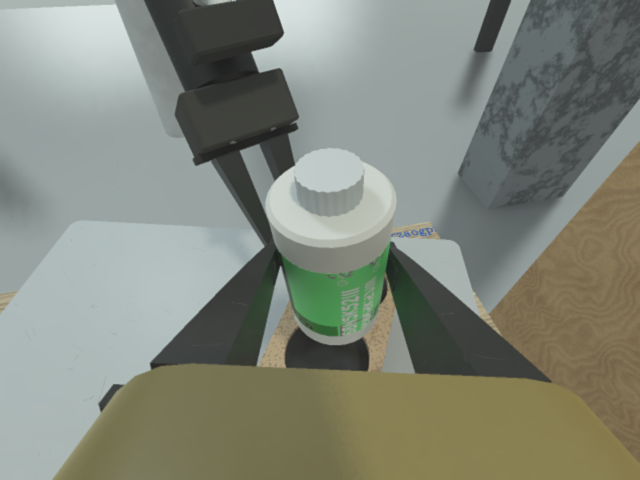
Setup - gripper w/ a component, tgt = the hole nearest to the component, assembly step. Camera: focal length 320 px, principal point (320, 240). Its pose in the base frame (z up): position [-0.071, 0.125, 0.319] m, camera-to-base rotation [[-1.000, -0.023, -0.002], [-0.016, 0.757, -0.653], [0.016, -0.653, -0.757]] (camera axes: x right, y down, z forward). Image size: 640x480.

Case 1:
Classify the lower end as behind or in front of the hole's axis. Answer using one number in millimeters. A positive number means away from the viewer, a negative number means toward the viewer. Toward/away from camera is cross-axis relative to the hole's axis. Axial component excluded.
9.0

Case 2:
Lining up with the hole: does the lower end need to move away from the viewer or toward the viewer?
Toward

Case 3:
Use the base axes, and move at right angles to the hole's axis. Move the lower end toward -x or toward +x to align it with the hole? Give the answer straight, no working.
+x

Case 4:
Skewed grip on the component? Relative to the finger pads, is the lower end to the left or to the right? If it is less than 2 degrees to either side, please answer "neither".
Right

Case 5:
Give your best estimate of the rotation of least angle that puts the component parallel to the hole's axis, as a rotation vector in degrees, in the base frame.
[1, -4, 0]

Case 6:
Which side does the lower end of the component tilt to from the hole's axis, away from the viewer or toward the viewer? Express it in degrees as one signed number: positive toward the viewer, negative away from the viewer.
-1

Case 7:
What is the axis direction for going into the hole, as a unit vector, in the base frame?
[0.00, 0.00, -1.00]

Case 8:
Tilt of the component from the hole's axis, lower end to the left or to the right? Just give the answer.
Right

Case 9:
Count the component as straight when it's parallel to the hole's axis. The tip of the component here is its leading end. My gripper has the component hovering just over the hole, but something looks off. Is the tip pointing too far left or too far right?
Too far right.

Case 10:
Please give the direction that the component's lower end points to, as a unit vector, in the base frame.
[-0.08, -0.01, -1.00]

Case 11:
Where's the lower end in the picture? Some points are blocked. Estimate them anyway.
(335, 304)

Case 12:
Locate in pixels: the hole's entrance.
(327, 353)

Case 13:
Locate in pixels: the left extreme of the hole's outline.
(285, 348)

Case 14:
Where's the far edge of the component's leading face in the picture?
(338, 272)

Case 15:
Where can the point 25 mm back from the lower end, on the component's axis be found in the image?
(334, 282)

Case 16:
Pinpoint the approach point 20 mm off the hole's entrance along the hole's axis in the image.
(328, 342)

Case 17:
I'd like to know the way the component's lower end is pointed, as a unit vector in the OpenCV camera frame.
[0.06, 0.64, 0.76]

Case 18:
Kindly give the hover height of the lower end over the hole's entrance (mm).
55.6

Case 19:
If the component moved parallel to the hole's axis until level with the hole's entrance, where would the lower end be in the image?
(331, 342)
